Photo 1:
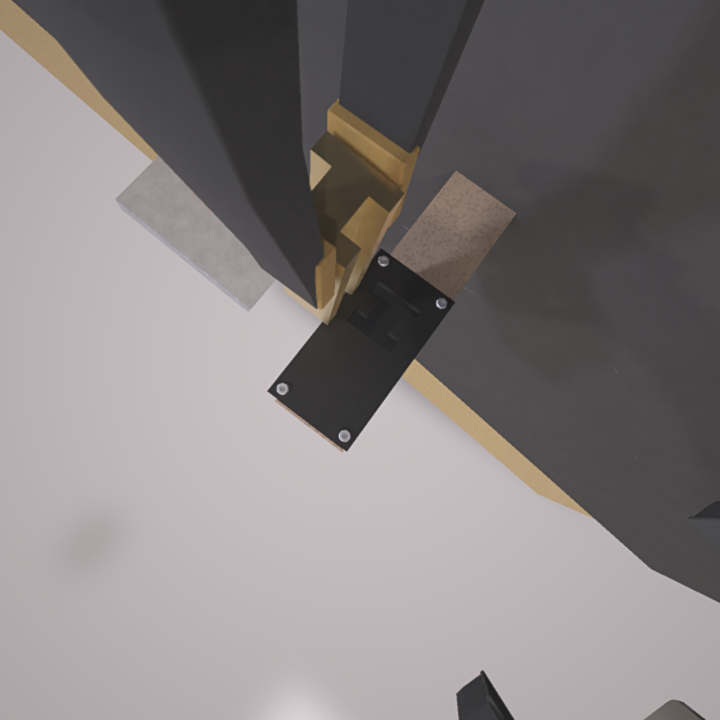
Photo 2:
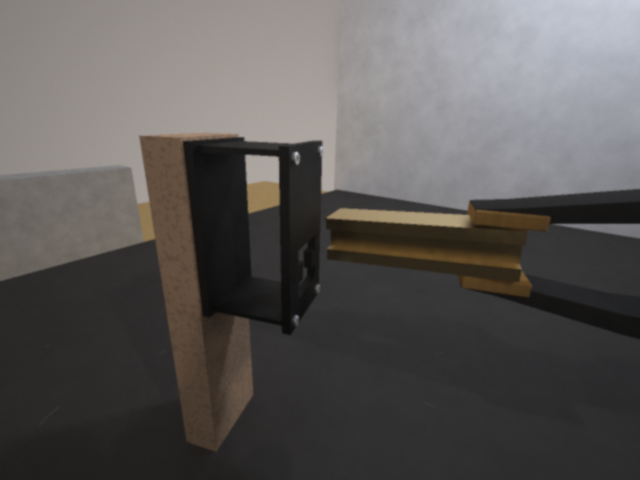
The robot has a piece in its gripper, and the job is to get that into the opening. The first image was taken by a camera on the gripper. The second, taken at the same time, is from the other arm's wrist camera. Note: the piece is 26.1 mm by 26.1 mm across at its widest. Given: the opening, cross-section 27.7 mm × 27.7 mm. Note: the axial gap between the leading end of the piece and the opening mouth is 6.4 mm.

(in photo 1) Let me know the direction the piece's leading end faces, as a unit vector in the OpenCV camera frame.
[-0.12, 0.07, 0.99]
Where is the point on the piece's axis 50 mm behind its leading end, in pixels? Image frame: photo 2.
[415, 239]
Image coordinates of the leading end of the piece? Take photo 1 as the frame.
[322, 288]
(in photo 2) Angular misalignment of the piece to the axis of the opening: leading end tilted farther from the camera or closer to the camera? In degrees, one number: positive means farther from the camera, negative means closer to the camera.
7
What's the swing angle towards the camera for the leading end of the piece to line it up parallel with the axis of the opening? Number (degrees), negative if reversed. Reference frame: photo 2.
7
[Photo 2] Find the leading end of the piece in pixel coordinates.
[334, 233]
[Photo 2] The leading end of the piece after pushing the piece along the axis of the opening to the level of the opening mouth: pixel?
[324, 231]
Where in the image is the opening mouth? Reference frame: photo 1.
[384, 316]
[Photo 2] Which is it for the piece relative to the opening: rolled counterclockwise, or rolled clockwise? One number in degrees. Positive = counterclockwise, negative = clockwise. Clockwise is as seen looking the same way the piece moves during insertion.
0
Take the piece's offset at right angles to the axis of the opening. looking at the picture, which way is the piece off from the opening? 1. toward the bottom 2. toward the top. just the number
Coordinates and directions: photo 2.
2
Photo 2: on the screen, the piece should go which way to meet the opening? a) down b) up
a
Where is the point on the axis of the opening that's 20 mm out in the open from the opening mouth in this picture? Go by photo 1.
[390, 304]
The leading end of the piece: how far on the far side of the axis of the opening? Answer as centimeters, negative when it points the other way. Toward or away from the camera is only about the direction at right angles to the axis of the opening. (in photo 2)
2.63
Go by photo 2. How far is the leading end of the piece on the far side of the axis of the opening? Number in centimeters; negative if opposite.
2.63
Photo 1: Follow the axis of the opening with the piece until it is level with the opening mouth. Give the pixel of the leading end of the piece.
[322, 292]
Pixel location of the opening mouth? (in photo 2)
[307, 265]
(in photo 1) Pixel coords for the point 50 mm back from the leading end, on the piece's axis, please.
[326, 258]
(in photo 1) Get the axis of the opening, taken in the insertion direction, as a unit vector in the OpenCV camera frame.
[-0.08, 0.18, 0.98]
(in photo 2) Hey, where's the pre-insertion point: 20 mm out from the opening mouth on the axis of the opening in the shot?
[342, 270]
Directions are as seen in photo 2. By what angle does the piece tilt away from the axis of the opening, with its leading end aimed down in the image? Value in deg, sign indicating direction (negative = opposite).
2
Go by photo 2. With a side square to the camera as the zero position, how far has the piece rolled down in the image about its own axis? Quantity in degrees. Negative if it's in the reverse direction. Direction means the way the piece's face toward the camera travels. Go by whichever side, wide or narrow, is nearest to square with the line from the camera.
18
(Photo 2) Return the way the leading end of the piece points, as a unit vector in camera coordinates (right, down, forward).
[-0.92, -0.09, 0.38]
